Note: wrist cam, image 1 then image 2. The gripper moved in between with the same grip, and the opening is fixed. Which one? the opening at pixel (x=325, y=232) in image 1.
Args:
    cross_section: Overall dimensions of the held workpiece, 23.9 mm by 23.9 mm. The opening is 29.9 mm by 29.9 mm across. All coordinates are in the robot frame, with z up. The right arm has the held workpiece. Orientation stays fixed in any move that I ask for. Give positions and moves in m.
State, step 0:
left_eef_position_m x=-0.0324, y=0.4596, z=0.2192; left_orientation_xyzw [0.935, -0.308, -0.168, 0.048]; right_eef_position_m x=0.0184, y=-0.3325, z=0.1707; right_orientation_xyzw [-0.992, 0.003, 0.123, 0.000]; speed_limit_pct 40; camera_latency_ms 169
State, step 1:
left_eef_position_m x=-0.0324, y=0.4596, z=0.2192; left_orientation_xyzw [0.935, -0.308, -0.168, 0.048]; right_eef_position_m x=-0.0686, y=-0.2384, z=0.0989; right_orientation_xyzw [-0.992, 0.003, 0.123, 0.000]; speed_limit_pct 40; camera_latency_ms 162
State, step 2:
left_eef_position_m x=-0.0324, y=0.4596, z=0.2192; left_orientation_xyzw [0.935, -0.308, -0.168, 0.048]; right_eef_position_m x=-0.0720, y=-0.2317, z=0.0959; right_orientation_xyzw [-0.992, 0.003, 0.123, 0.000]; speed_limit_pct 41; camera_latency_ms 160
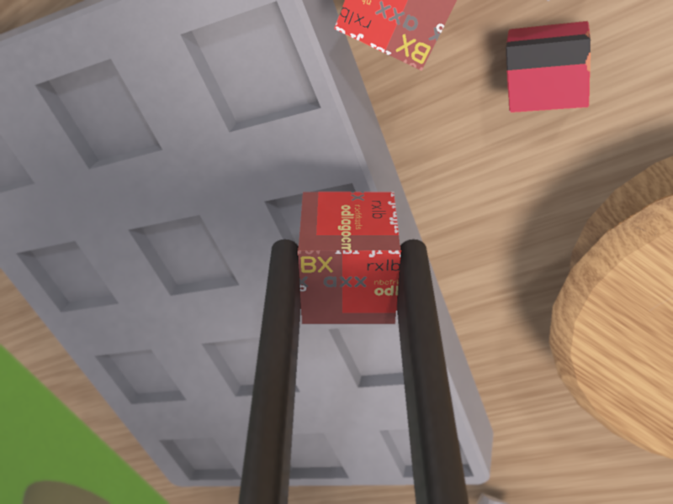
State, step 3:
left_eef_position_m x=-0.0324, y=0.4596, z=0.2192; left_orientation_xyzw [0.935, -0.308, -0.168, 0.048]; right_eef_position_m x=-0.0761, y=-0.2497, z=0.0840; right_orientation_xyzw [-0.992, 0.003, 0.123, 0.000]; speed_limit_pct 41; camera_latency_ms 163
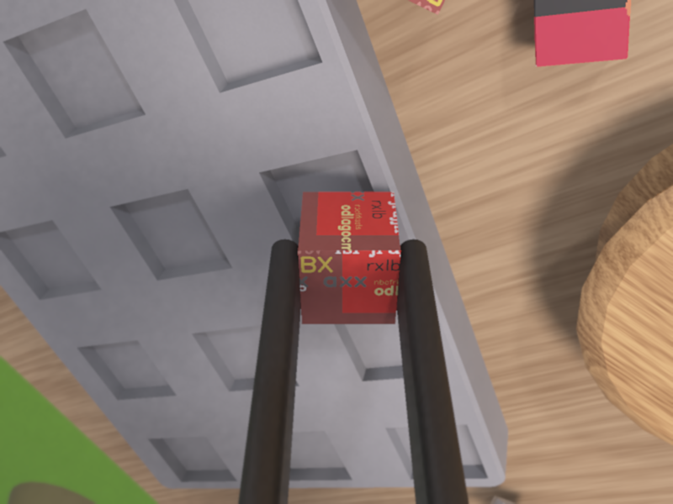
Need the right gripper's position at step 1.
x=-0.0686, y=-0.2384, z=0.0989
